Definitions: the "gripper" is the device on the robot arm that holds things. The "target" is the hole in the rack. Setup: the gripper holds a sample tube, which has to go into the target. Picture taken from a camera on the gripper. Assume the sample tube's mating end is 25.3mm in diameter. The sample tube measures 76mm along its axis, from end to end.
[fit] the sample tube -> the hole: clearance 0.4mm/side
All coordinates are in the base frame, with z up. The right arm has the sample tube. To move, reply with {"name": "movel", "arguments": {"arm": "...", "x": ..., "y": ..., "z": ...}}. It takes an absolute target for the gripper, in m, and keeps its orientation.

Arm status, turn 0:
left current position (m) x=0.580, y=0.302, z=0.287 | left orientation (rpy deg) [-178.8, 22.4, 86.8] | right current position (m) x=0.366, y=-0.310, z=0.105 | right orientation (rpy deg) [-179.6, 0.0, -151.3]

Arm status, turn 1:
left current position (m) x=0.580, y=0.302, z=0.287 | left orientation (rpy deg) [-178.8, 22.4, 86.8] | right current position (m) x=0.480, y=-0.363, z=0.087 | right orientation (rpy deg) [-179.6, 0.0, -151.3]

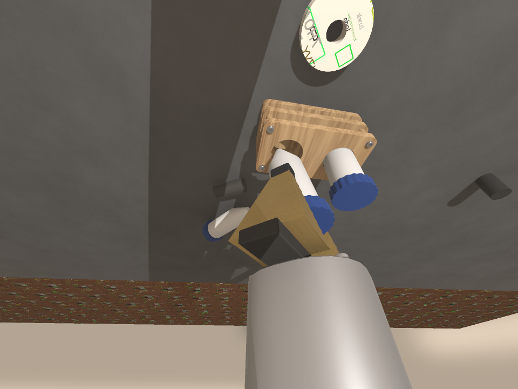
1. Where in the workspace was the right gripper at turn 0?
x=0.366, y=-0.310, z=0.105
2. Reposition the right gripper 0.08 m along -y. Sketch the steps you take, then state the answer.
Now at x=0.480, y=-0.363, z=0.087
Move by x=0.000, y=-0.080, z=0.000
x: 0.480 + 0.000 = 0.480
y: -0.363 - 0.080 = -0.443
z: 0.087 + 0.000 = 0.087
So: {"name": "movel", "arguments": {"arm": "right", "x": 0.480, "y": -0.443, "z": 0.087}}
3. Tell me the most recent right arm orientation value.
[-179.6, 0.0, -151.3]
